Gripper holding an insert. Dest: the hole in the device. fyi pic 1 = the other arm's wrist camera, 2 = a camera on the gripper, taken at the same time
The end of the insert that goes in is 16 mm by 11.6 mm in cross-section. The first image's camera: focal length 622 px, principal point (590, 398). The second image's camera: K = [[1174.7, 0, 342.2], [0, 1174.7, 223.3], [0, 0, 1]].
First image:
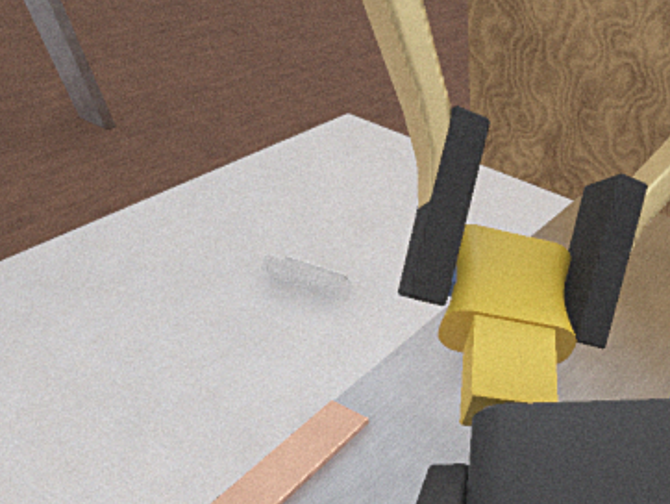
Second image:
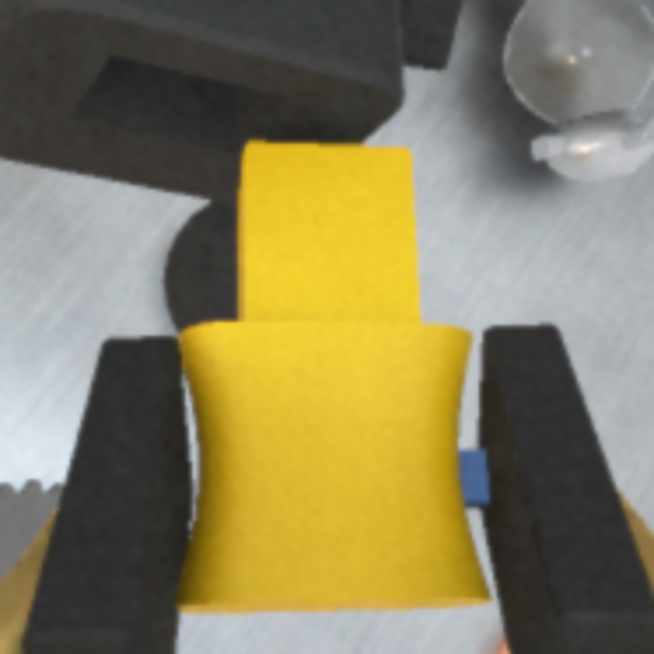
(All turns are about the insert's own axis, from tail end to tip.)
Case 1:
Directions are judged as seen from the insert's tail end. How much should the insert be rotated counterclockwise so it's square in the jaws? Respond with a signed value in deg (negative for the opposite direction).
7

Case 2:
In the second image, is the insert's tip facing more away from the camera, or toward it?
away

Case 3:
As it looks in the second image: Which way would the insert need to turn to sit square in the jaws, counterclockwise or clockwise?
counterclockwise
